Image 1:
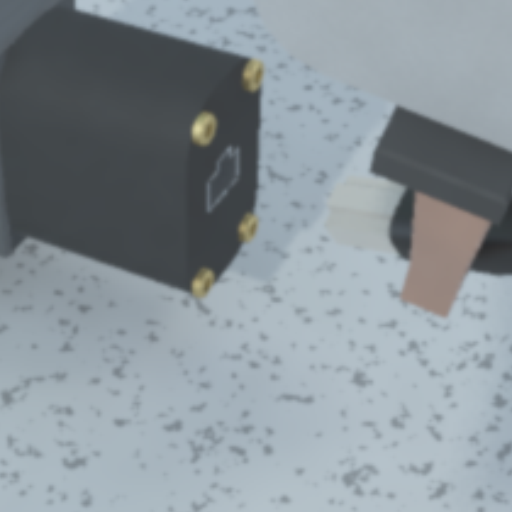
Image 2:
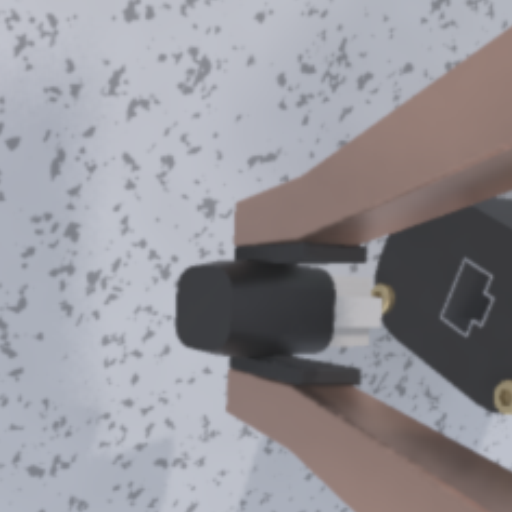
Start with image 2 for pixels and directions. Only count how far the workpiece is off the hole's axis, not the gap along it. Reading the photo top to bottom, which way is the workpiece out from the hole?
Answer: Toward the bottom
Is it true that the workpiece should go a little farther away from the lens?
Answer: No
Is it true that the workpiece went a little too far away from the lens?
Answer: Yes
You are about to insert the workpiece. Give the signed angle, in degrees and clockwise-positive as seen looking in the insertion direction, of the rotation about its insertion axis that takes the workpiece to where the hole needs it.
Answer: +26°
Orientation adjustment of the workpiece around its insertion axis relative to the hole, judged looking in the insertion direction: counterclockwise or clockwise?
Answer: clockwise
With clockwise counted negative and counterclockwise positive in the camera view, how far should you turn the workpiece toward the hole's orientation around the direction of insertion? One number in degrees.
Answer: -26°
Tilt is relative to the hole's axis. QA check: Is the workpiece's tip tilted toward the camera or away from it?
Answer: The tip is tilted 17° away from the camera.
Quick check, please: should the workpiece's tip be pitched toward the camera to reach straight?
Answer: Yes
